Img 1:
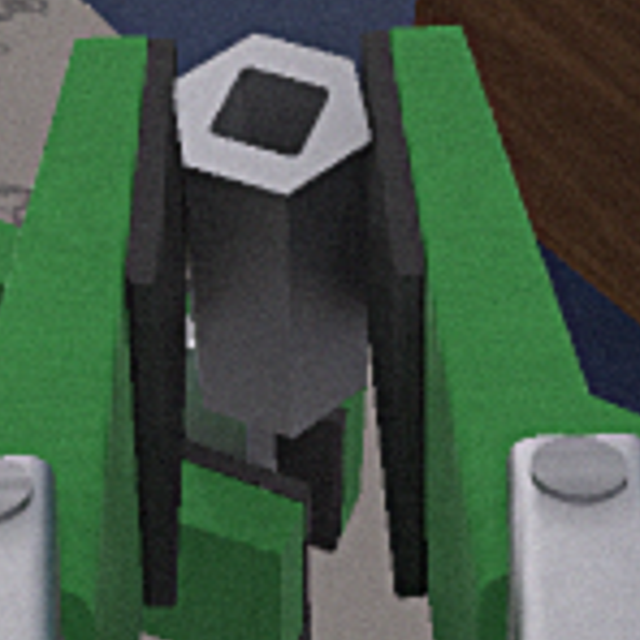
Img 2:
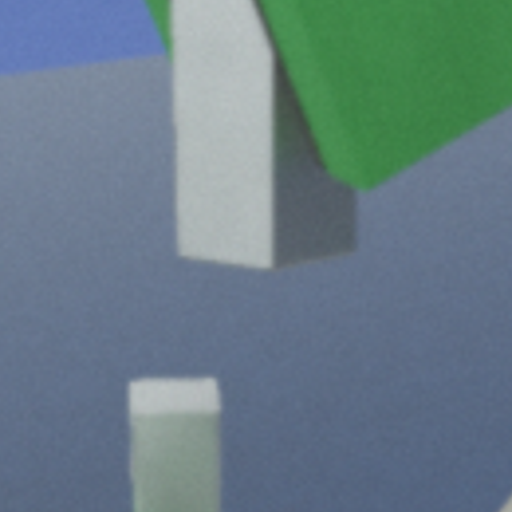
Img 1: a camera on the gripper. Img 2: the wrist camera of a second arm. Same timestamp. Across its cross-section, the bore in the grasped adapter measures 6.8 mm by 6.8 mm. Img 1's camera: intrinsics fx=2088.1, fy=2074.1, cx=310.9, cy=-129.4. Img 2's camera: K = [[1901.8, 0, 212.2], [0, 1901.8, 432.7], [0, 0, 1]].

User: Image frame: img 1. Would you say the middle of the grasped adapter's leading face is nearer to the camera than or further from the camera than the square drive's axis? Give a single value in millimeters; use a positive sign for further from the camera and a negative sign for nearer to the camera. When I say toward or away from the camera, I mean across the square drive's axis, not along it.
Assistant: -9.8
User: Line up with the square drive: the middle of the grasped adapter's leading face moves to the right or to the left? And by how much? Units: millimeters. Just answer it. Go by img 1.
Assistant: Left, 4.4 mm
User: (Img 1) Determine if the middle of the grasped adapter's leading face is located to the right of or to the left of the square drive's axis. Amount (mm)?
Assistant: Right, 4.4 mm
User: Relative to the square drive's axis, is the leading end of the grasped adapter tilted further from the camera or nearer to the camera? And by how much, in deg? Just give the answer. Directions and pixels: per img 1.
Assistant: 0°
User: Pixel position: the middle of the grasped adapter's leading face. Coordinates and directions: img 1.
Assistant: [278, 358]
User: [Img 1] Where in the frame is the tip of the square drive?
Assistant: [223, 324]
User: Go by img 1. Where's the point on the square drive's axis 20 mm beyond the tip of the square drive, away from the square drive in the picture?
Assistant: [215, 177]
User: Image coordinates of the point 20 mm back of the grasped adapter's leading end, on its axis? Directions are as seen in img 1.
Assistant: [273, 201]
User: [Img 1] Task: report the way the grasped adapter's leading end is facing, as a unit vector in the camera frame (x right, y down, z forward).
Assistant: [0.01, 0.73, 0.68]
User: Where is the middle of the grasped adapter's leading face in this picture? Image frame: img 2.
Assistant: [264, 242]
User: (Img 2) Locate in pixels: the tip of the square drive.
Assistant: [174, 395]
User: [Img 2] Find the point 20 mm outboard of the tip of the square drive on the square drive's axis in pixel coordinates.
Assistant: [167, 123]
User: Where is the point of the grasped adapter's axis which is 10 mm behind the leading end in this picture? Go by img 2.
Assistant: [263, 109]
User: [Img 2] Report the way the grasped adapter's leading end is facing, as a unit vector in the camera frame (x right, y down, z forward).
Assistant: [0.01, 0.92, 0.39]
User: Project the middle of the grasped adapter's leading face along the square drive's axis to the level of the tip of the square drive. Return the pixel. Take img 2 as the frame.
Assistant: [264, 354]
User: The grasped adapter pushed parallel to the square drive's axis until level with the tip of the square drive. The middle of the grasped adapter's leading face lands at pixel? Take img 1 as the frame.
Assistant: [280, 421]
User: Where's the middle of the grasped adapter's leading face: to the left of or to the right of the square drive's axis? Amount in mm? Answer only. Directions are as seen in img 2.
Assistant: Right, 6.8 mm
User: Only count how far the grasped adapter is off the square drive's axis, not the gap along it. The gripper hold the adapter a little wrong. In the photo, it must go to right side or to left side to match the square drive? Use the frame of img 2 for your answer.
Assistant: Left side
